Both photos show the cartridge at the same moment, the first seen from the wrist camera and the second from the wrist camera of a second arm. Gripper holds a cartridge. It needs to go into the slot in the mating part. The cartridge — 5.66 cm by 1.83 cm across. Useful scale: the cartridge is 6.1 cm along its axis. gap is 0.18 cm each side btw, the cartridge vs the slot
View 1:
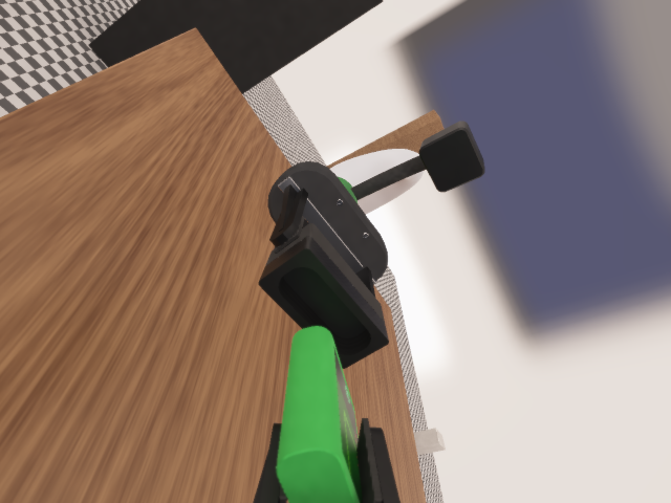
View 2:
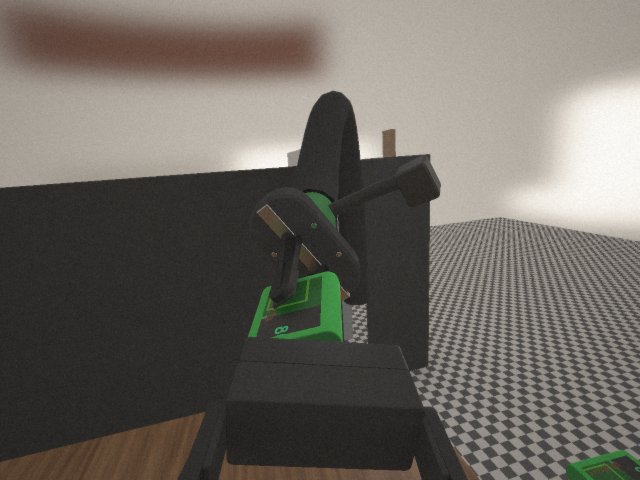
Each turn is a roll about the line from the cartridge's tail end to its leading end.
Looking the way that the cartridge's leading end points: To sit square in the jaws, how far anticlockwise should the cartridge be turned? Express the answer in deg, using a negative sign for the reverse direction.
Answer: -20.6
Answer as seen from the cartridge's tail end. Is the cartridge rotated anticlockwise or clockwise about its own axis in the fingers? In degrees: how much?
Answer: Anticlockwise, 20.6°
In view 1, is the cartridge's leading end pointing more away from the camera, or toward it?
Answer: Away
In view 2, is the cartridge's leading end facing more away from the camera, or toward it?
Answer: Toward
